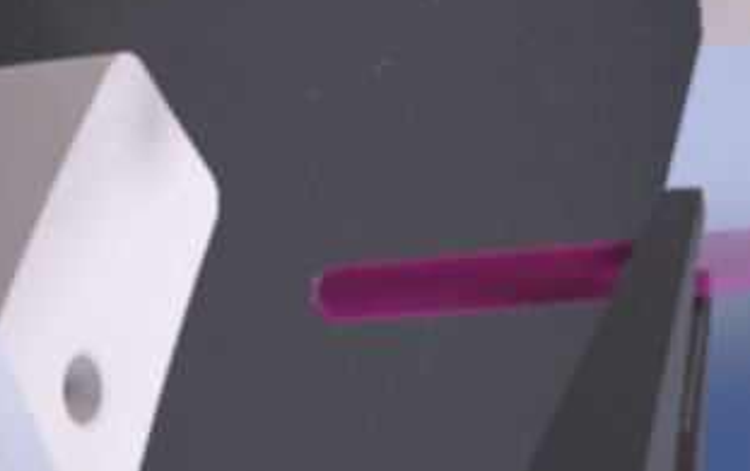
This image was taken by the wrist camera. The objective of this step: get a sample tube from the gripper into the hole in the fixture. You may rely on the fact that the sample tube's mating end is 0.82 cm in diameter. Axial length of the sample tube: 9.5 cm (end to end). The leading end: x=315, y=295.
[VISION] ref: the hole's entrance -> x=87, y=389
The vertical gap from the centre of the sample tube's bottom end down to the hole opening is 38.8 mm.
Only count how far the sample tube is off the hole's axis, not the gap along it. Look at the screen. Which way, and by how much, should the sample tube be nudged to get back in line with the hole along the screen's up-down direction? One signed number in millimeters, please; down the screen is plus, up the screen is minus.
+15 mm

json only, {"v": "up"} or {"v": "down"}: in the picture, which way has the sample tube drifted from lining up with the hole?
{"v": "up"}

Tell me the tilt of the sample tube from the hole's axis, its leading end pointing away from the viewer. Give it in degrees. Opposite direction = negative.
2.1

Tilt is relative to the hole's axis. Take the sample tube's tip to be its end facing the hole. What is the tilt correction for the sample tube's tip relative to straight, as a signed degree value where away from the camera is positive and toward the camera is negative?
-2.1°

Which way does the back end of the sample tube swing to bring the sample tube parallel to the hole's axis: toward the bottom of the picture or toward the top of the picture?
down

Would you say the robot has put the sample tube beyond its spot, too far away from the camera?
Yes

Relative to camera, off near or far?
Far
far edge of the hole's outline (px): x=107, y=388
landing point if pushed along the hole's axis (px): x=108, y=296
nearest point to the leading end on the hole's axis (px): x=298, y=397
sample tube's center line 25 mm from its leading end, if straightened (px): x=474, y=293
